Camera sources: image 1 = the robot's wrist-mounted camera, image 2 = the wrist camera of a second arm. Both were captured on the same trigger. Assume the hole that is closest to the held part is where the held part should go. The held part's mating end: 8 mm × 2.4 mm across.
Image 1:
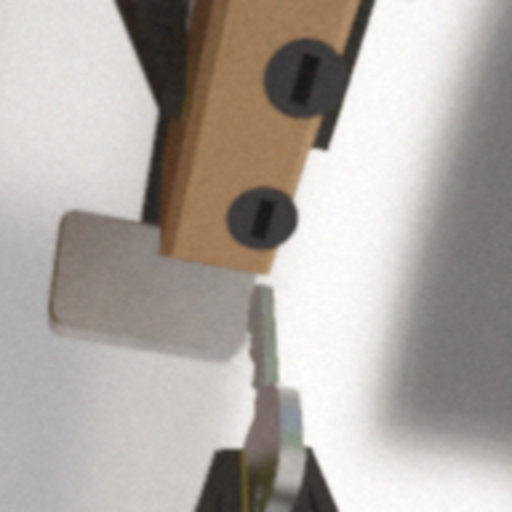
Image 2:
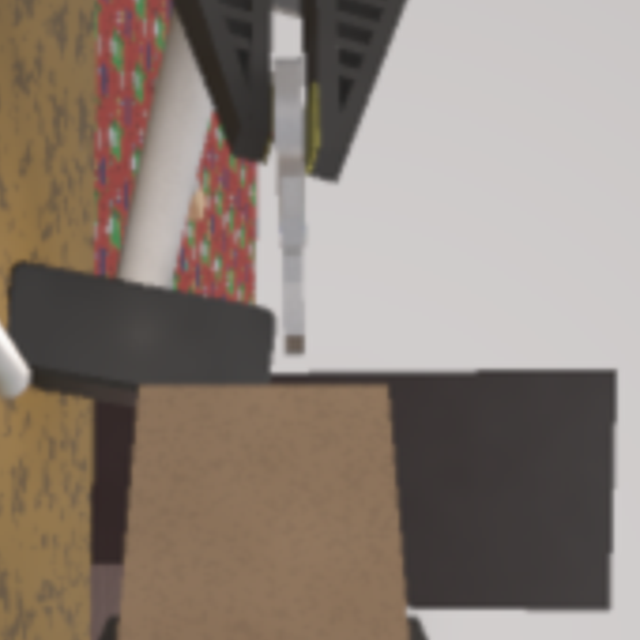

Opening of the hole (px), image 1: (262, 219)
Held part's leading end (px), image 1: (259, 291)
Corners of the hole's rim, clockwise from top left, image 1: (260, 198), (276, 201), (265, 240), (249, 237)
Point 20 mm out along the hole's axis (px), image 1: (267, 287)
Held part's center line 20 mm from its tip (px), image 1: (263, 374)
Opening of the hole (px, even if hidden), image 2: (324, 482)
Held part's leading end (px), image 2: (294, 343)
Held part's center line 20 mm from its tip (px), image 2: (292, 239)
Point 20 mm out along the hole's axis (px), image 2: (319, 353)
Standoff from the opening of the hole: 26.3 mm
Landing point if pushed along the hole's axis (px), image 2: (298, 507)
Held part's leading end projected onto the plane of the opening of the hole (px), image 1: (254, 200)

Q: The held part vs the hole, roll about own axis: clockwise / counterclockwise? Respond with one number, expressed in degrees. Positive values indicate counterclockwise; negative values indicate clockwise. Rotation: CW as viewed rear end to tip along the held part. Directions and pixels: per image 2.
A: -3

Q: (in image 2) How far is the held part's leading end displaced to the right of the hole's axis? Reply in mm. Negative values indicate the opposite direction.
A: -2.7

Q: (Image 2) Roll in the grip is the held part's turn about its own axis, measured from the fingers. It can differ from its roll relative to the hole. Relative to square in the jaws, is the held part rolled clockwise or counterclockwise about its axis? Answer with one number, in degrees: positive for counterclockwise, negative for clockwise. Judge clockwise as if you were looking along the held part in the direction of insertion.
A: -19

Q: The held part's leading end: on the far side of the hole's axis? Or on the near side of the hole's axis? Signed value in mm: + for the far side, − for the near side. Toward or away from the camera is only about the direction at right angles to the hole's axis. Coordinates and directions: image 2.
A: 3.4

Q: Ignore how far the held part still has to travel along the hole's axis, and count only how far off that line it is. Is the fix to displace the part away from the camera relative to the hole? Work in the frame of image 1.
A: Yes

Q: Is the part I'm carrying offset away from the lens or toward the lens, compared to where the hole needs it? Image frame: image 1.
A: It's offset toward the lens.
